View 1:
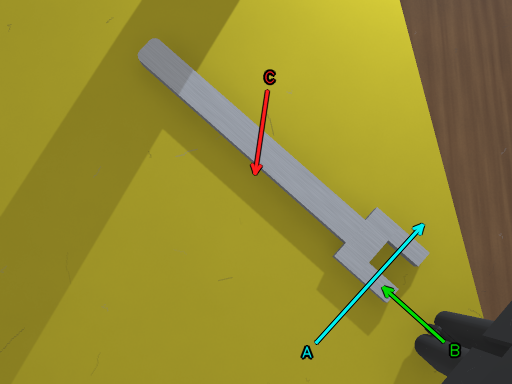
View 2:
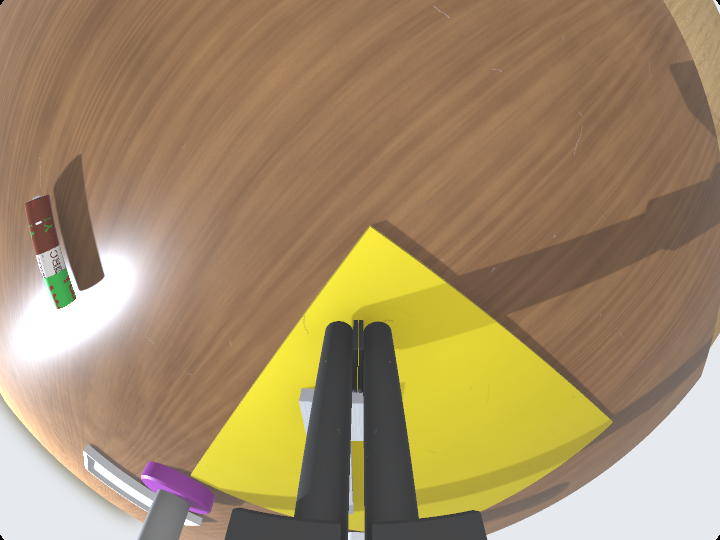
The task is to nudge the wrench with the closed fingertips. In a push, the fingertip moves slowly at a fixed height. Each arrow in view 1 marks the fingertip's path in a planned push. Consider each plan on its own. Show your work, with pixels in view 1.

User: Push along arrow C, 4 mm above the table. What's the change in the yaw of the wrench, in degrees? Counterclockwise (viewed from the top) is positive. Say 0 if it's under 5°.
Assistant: Center of mass: (285, 171)
Path: (267, 91) to (255, 173)
Looking along the push, its line passes 15 mm right of the center of mass.
Pushing on the right turns it counterclockwise.
Answer: 21

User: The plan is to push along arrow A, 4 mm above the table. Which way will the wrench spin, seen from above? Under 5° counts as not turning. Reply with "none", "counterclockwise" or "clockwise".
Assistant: Center of mass: (285, 171)
Path: (316, 342) to (422, 225)
Looking along the push, its line passes 68 mm right of the center of mass.
Pushing on the right turns it counterclockwise.
Answer: counterclockwise
